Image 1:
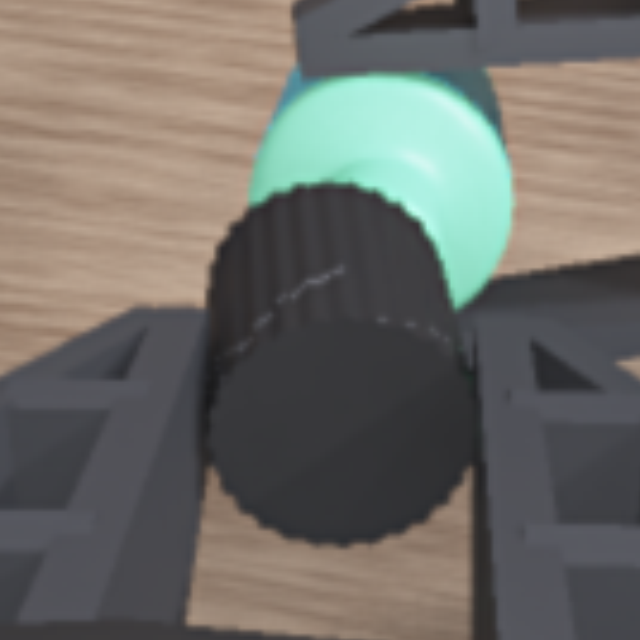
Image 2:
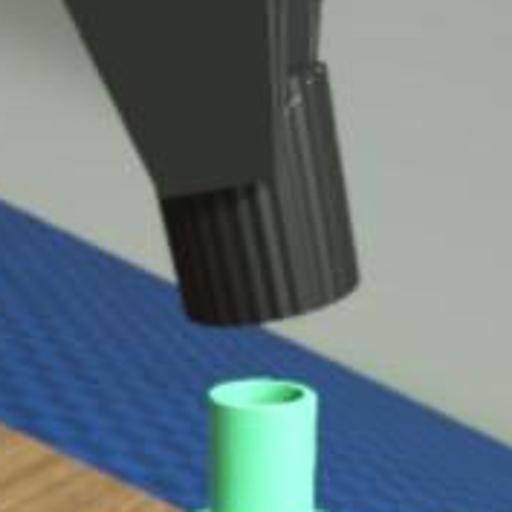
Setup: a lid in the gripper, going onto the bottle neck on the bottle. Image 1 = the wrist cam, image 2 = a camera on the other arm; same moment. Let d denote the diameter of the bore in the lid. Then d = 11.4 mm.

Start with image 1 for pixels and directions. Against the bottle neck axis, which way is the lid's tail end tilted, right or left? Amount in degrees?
8° right

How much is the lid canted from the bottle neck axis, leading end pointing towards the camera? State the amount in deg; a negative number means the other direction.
10

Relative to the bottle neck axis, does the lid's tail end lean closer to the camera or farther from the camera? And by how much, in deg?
10° farther

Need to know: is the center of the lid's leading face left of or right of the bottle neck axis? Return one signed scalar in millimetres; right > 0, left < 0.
-3
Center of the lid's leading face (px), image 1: [326, 289]
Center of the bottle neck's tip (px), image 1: [373, 261]
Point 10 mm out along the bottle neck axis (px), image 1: [369, 303]
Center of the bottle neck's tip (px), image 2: [262, 393]
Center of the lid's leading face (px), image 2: [272, 296]
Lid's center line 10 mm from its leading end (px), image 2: [250, 187]
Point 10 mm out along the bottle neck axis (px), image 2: [263, 285]
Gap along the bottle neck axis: 8 mm
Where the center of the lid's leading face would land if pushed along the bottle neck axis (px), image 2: [271, 385]
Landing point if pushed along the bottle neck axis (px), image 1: [332, 255]

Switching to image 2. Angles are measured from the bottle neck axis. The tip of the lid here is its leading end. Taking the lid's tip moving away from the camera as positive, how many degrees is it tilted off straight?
5°

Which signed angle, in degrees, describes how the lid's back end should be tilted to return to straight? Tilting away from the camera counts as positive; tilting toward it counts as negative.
+5°

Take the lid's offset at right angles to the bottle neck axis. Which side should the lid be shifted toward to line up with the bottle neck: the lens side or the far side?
the lens side

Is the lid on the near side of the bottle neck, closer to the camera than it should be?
No
